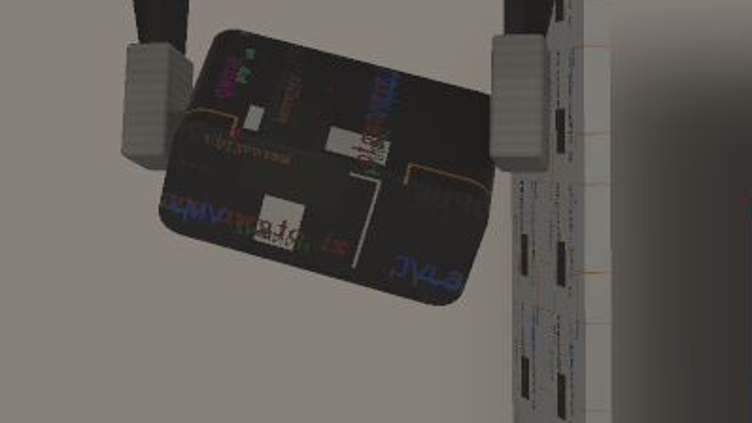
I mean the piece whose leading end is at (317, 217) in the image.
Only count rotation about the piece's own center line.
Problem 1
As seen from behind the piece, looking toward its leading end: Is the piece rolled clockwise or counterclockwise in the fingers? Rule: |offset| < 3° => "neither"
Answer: Counterclockwise
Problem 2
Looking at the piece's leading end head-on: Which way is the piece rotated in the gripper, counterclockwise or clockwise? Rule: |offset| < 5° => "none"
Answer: Clockwise
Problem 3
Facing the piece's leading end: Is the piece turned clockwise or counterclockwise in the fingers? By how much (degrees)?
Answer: Clockwise, 18.9°
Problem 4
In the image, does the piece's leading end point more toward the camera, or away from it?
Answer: Toward
